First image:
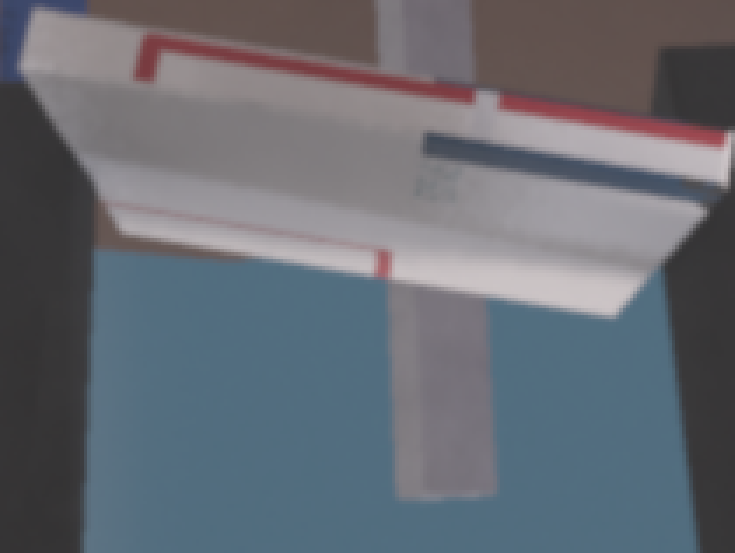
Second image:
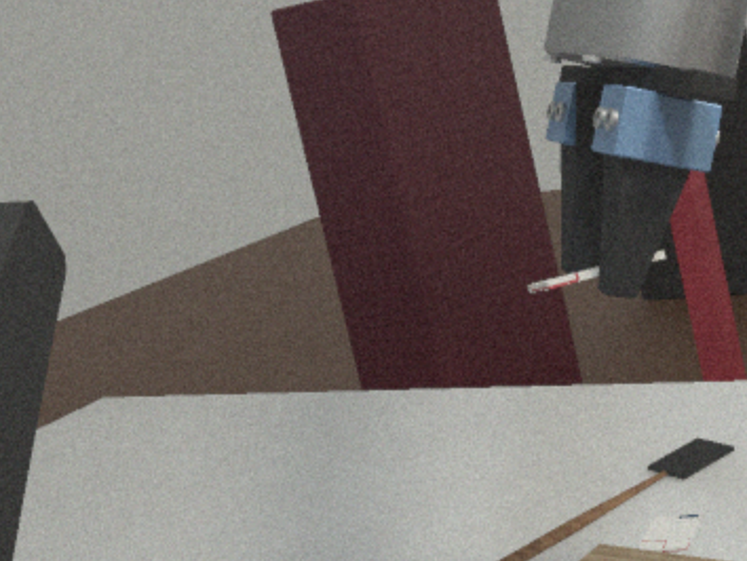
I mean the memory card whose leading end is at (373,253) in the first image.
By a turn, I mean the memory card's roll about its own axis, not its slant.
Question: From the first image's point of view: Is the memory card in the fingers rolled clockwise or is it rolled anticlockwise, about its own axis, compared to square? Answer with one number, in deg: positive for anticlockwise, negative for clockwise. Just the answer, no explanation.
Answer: -13
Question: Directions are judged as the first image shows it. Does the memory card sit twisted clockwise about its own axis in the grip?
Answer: yes
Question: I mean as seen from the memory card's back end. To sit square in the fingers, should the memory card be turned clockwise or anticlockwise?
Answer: anticlockwise
